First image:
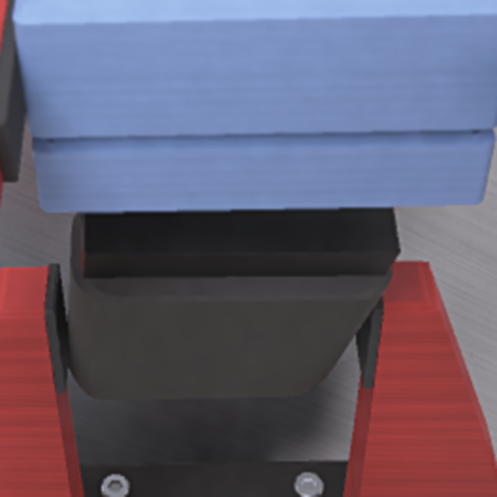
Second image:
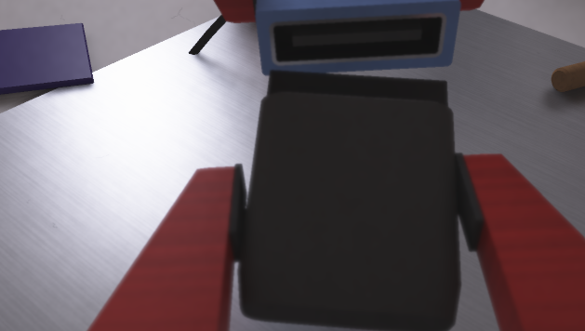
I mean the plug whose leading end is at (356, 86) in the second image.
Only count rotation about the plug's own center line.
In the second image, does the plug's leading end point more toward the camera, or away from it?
Away
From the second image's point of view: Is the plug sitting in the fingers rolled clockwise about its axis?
Yes
